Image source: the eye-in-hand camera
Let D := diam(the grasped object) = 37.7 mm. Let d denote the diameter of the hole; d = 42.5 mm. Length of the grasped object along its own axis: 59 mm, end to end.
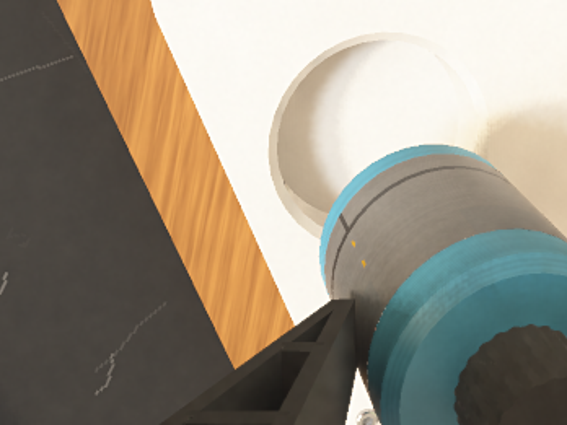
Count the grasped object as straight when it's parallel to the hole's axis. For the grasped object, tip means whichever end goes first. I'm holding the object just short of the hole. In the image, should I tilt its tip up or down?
Down
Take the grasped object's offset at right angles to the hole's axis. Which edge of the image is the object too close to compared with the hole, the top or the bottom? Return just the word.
bottom
